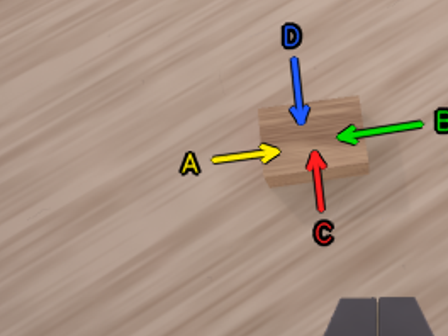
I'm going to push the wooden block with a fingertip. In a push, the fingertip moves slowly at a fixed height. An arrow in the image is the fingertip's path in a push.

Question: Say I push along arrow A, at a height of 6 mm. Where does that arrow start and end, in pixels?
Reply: From [214, 160] to [276, 151]

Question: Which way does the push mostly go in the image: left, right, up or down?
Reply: right

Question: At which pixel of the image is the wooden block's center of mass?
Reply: [314, 141]

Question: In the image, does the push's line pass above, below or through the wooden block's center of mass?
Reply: Through it

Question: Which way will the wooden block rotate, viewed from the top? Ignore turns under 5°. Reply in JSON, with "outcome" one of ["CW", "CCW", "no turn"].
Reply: {"outcome": "no turn"}
